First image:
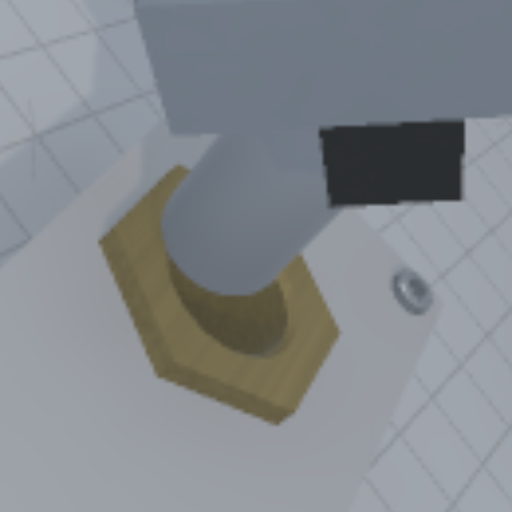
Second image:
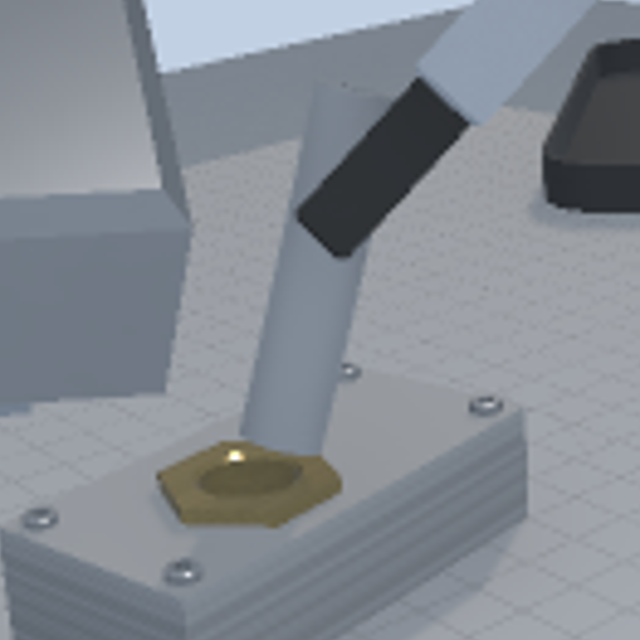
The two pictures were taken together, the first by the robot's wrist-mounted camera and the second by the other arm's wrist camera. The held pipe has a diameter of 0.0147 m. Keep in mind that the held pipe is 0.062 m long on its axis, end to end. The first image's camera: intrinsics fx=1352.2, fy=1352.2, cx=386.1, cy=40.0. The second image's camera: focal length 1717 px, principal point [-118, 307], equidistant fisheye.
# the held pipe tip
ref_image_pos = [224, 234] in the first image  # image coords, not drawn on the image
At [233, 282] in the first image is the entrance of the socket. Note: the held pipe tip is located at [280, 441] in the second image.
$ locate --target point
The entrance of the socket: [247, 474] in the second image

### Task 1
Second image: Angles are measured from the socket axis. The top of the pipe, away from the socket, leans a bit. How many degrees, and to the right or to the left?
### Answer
17° to the right
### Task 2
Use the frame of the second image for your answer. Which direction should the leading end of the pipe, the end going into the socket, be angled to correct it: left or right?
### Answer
right
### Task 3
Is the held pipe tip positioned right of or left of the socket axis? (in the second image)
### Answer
Right
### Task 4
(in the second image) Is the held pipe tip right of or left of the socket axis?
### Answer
Right
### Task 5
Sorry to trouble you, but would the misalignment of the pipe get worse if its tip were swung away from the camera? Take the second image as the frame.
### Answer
No
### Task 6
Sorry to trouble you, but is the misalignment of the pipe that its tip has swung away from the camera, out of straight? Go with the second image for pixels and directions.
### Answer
No
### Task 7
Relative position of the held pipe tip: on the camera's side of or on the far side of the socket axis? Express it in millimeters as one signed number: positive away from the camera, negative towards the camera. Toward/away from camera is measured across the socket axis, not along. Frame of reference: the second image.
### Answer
-1.3
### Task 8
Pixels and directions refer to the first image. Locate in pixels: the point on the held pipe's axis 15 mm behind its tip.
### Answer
[282, 169]
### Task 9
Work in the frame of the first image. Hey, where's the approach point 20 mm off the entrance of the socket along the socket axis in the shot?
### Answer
[348, 187]
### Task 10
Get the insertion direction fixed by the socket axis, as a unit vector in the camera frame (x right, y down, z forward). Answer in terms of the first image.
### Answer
[-0.68, 0.60, 0.43]
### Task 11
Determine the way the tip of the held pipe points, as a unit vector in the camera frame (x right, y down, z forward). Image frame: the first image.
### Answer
[-0.48, 0.55, 0.69]
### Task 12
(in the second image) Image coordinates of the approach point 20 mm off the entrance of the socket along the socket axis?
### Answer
[238, 367]
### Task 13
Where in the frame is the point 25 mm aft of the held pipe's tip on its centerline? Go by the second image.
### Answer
[312, 300]
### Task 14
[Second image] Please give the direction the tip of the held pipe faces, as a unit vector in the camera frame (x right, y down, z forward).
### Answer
[-0.17, 0.96, 0.21]
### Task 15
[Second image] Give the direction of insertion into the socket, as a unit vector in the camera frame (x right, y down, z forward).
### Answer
[0.15, 0.94, 0.29]
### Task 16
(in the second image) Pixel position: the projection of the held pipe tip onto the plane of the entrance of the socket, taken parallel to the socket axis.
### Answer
[282, 474]
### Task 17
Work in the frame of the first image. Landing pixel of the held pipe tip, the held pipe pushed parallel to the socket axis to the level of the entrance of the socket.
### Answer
[190, 264]
